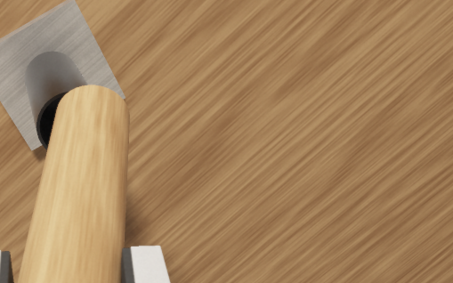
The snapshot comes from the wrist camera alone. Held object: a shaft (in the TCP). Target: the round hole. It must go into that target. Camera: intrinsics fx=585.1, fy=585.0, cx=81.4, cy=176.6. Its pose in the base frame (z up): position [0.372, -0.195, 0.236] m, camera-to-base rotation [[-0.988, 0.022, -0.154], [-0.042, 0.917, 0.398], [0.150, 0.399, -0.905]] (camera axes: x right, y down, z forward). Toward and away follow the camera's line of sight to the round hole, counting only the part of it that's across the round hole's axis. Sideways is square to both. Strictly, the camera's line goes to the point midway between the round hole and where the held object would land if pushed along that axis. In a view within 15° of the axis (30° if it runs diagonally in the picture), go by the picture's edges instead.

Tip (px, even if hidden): (93, 114)
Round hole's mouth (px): (71, 125)
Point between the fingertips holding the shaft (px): (66, 275)
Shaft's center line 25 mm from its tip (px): (86, 162)
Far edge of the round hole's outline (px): (84, 152)
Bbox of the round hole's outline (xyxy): [39, 94, 103, 155]
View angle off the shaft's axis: 33 degrees
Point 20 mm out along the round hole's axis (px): (79, 145)
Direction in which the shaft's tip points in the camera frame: [0.09, -0.62, 0.78]
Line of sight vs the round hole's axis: 20 degrees
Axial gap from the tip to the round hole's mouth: 28.3 mm
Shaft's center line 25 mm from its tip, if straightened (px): (108, 141)
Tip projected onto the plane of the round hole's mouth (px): (80, 90)

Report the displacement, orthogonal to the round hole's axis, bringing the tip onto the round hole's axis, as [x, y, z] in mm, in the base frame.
[2.5, 13.4, 0.0]

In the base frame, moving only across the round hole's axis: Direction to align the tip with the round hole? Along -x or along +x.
+x

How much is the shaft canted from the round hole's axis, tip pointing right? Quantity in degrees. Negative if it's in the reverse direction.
18

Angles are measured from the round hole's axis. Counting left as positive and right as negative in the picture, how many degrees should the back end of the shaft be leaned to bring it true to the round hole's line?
-18°

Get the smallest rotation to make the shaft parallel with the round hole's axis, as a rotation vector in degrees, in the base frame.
[15, -13, 0]

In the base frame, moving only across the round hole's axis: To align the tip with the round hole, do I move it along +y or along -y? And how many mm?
13.4 mm +y

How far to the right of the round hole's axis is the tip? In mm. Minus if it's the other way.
8.2

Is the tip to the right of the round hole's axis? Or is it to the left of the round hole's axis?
Right

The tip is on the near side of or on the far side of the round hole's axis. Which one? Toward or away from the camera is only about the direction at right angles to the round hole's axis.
Near side

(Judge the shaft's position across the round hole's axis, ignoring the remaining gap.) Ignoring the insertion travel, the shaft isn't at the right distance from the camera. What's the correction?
Move it farther from the camera.

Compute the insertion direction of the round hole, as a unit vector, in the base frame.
[0.00, 0.00, -1.00]

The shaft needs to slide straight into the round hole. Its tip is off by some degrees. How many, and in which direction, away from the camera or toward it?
8 degrees, toward the camera.
